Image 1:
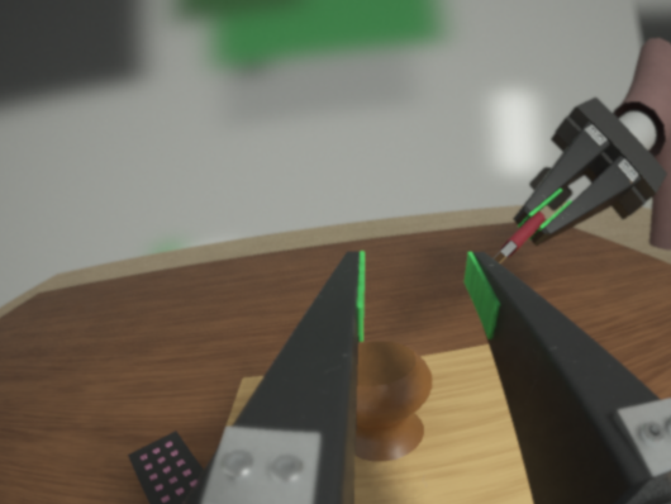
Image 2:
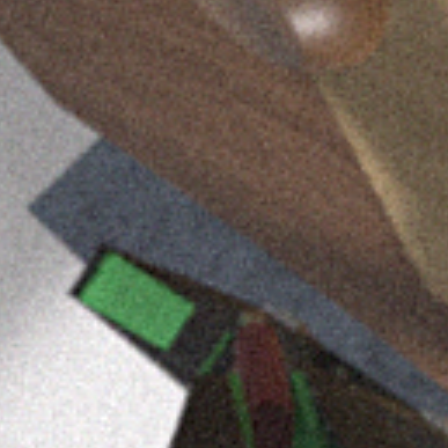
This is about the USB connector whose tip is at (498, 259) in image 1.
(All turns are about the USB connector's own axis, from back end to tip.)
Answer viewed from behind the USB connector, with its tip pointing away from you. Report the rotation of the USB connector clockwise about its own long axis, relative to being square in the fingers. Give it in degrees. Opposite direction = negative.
1.1
